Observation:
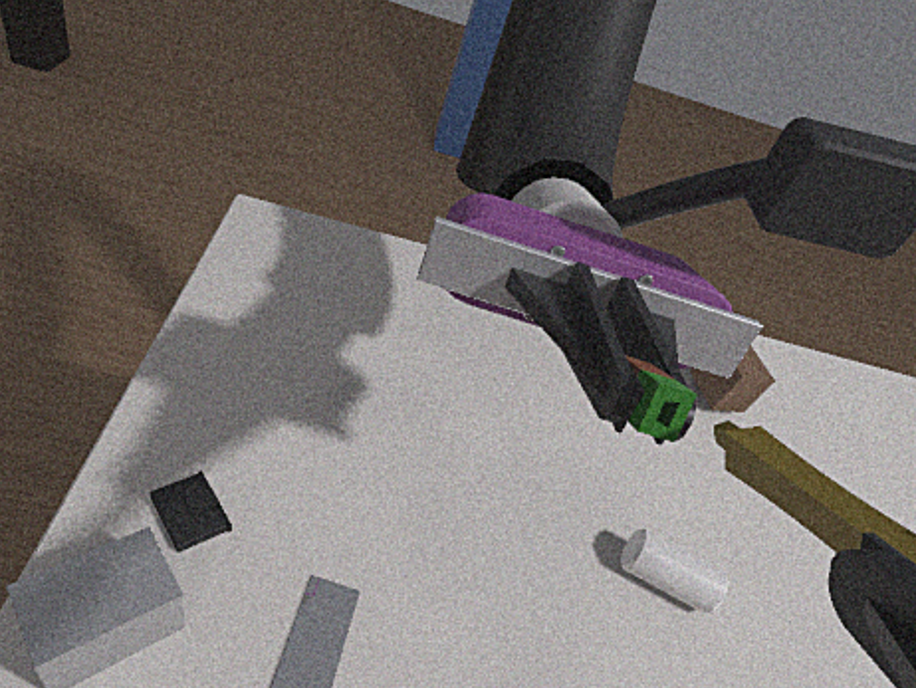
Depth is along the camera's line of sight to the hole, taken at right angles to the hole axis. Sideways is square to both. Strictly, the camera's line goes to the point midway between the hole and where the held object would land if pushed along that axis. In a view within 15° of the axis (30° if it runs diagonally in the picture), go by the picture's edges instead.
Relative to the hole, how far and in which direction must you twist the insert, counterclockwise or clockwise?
Twist it 27° clockwise.
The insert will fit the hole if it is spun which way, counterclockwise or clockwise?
clockwise
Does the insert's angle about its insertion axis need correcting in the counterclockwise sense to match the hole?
No.
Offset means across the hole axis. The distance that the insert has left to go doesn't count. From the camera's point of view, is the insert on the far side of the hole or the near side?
The far side
